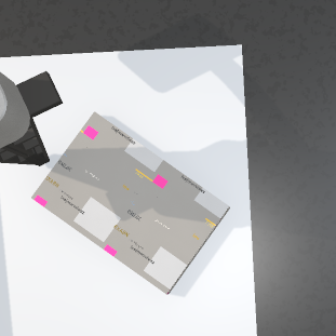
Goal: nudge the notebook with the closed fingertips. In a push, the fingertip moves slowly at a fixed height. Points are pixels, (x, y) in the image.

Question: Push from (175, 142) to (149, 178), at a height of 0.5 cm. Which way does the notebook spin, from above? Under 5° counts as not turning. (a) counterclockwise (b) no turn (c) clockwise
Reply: b
